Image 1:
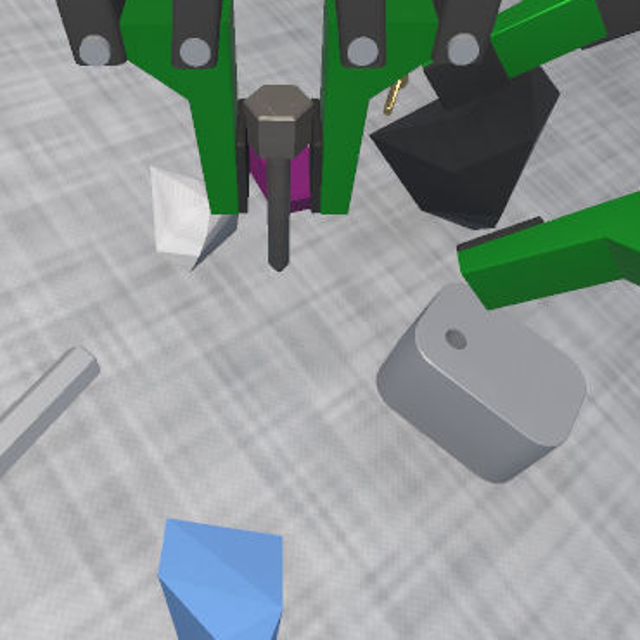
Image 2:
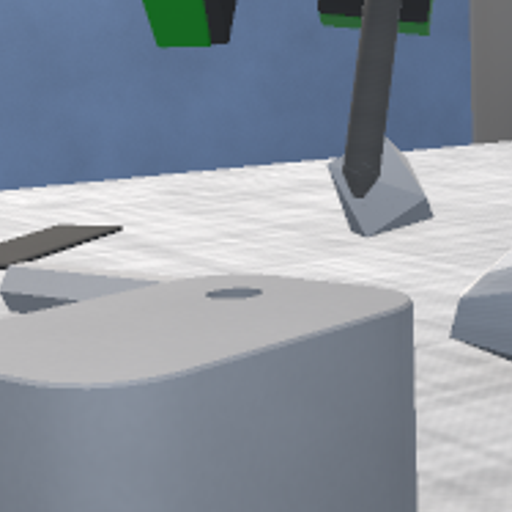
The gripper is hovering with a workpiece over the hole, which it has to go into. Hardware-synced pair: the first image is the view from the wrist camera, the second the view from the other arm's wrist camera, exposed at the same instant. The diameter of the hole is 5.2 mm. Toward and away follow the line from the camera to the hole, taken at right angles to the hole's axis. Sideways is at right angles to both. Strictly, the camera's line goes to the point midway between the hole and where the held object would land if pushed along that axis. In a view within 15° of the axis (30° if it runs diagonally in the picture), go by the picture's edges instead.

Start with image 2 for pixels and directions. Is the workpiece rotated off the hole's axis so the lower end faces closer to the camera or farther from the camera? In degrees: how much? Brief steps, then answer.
If it were straight, the workpiece would be seen about 83° from end-on
It's seen about 100° from end-on
Its tail end leans 100 - 83 = 17° farther from the camera, so its lower end points closer to the camera
So: Closer, 17 degrees
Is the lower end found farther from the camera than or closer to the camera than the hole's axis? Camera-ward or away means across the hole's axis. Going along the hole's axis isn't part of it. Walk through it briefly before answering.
Image 2: lower end at (358,197), hole at (234,293)
Image 1: lower end at (279,269), hole at (456,339)
Let g be the gap along the axis, d the offset away from image 2's camera, and s the offset to the right in image 2
s ≈ 12.9 mm
In image 2 it looks 10.5 mm out along the axis: 0.98 g + 0.18 d - 0.01 s = 10.5
In image 1 it looks -14.6 mm out along the axis: 0.69 g - 0.55 d + 0.47 s = -14.6
Solving: g = 3.2 mm, d = 41.6 mm
So: Farther
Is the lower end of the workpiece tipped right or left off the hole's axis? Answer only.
Left
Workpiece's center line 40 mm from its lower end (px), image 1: (278,115)
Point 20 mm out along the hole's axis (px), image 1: (502,290)
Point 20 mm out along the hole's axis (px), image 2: (228,72)
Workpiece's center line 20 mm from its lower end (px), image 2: (378,35)
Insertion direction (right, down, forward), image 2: [0.02, 1.00, 0.04]
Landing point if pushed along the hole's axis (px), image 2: (358,223)
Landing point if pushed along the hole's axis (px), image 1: (274,277)
